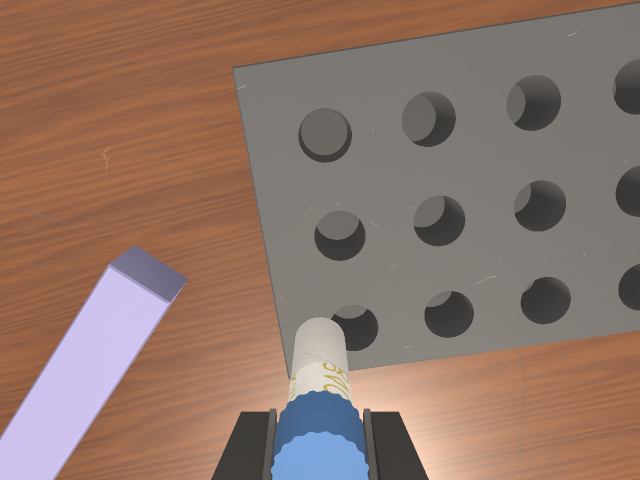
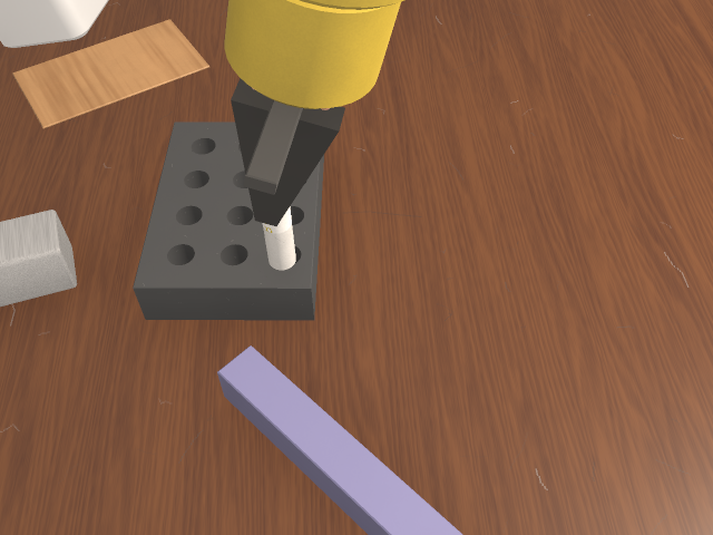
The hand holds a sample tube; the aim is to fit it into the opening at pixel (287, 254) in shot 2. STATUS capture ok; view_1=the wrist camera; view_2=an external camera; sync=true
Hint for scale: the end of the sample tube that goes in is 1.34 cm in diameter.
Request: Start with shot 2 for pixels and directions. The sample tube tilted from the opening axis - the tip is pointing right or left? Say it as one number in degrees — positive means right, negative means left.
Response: 0

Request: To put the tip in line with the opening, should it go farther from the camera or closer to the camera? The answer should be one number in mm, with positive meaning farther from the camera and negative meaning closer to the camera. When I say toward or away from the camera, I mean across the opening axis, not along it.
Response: 9.1

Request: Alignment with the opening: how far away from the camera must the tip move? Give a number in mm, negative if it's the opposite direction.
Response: 9.1

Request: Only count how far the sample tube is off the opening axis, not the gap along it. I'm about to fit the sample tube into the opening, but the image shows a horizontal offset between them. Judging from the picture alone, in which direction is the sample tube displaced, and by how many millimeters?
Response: Left, 2.8 mm.

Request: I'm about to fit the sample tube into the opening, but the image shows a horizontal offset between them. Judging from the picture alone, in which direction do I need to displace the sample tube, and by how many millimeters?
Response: Right, 2.8 mm.

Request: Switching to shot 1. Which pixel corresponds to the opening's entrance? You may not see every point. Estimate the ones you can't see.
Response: (353, 328)

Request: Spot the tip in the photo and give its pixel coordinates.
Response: (319, 339)

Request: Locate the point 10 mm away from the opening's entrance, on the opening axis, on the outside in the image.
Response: (355, 343)

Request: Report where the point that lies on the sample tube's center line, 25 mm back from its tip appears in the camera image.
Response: (319, 384)

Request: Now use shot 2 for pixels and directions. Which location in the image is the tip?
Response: (282, 260)

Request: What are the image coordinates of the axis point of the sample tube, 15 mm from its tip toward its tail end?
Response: (279, 240)

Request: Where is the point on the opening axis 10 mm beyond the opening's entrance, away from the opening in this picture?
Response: (285, 242)

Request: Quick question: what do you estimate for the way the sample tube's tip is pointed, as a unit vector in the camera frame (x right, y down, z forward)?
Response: [0.01, 0.63, 0.78]

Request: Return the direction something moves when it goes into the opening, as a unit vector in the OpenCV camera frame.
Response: [0.01, 0.63, 0.78]

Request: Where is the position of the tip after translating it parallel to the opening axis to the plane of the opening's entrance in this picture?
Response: (283, 269)

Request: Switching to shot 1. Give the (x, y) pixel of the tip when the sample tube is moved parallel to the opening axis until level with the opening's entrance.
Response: (319, 329)
